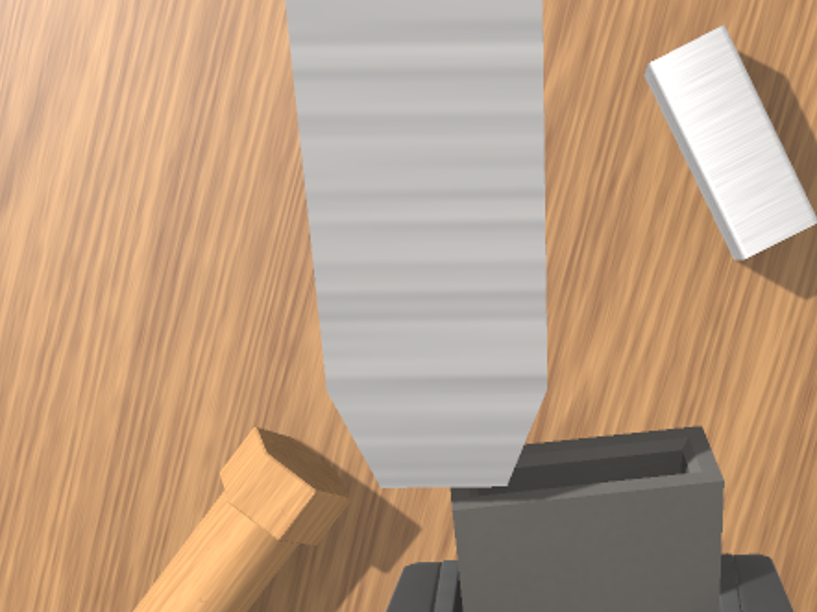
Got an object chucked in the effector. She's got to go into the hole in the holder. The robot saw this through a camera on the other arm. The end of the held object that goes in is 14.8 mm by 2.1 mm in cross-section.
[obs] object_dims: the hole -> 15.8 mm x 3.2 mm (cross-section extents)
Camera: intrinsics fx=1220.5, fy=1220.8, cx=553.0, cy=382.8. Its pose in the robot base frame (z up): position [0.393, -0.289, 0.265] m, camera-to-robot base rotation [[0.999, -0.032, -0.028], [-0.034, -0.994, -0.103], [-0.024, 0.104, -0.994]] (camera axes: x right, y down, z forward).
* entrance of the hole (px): (582,466)
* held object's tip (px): (444,483)
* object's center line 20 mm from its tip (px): (428,213)
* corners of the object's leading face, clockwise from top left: (382,479), (507,478), (506,486), (380,487)
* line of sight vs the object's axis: 58 degrees
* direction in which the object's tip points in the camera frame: [0.01, 0.89, 0.46]
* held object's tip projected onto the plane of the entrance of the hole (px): (447,509)
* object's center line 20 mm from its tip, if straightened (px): (415,224)
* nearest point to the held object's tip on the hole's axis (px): (581,440)
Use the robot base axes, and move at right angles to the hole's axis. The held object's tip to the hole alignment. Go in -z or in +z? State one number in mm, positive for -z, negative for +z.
+4.3
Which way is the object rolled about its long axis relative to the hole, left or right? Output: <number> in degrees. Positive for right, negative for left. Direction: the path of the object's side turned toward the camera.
-7
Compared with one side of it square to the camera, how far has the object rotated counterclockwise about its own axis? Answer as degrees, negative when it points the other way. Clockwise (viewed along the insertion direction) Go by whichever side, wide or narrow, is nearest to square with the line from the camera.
-6
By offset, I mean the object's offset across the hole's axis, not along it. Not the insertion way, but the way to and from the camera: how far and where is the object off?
4.0 mm too close to the camera
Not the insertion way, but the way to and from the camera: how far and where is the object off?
4.0 mm too close to the camera
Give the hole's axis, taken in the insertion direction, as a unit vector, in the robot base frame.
[0.00, -0.90, -0.44]
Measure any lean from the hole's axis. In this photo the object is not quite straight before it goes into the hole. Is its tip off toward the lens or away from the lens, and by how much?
Toward the lens, 5°
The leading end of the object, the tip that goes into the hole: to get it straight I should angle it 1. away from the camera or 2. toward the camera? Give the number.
1
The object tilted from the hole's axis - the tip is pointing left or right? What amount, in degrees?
2 degrees left
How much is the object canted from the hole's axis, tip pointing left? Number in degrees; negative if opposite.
+2
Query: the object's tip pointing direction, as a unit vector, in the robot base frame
[-0.03, -0.93, -0.37]
